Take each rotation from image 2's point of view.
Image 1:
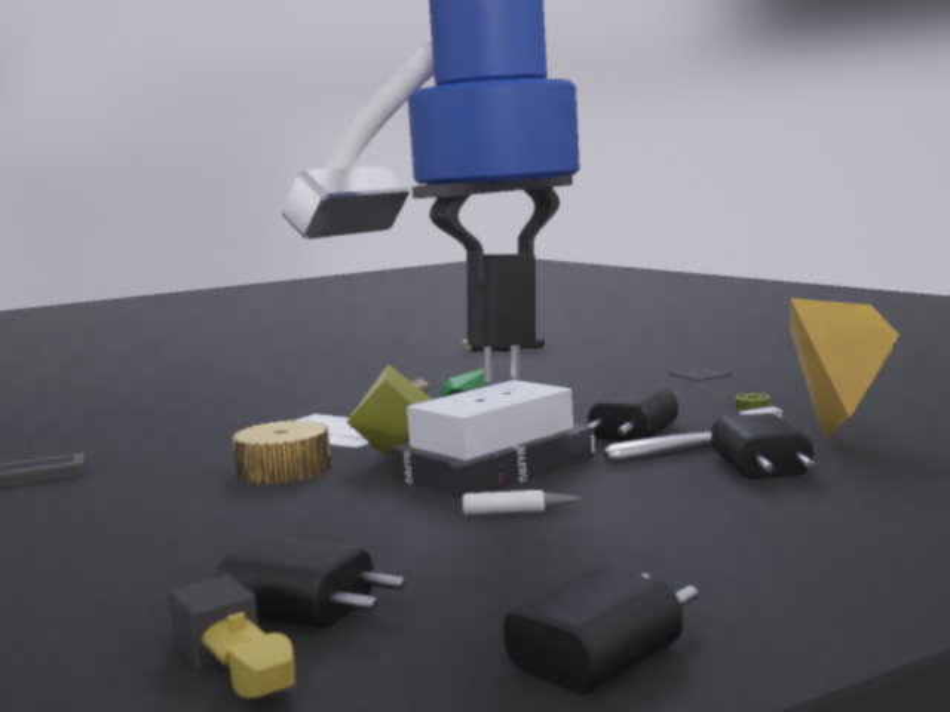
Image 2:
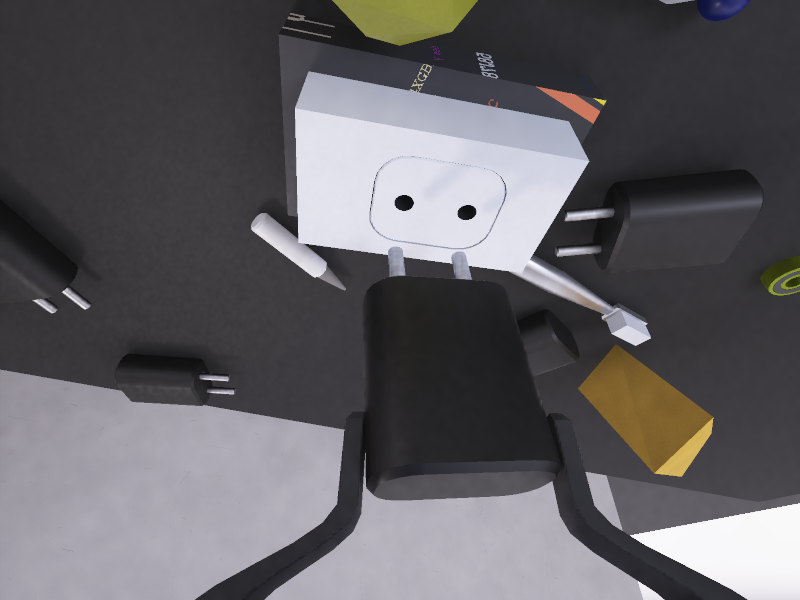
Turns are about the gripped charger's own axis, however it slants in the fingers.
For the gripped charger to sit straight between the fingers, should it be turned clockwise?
No
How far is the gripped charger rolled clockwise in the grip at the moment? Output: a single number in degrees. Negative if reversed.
10
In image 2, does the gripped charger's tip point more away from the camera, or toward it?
Away
